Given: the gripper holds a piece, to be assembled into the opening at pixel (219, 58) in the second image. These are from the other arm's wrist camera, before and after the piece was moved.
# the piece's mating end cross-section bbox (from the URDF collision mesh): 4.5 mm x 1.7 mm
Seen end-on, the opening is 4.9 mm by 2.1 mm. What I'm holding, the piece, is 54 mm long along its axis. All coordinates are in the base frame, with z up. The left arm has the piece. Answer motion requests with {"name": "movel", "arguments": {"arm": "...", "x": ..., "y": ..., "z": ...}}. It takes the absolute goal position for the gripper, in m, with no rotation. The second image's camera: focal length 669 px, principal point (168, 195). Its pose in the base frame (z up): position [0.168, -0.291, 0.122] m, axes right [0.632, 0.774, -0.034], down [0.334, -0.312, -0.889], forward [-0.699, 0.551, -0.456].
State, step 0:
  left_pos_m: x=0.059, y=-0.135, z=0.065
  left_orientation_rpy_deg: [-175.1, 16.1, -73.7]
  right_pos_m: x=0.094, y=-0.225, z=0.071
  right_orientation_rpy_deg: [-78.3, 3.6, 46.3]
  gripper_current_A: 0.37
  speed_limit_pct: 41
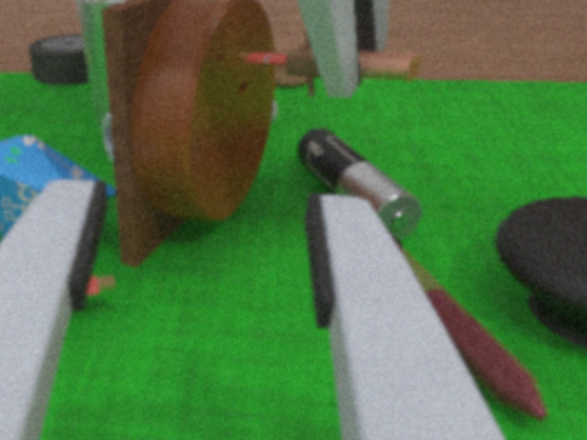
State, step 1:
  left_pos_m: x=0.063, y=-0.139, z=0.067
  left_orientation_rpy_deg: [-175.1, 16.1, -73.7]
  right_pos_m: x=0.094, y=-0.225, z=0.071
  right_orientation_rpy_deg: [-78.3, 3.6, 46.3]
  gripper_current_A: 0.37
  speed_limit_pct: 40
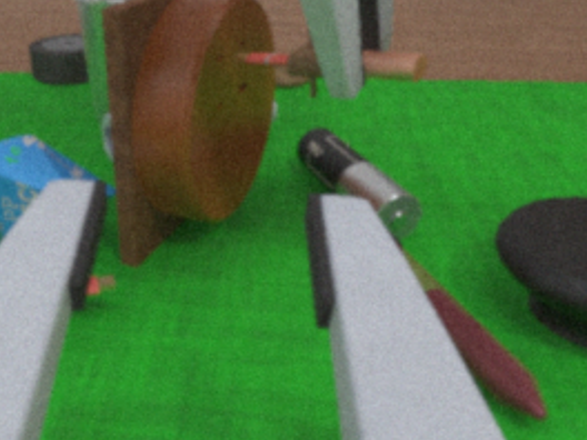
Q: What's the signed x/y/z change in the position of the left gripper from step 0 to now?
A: x=0.004, y=-0.004, z=0.002
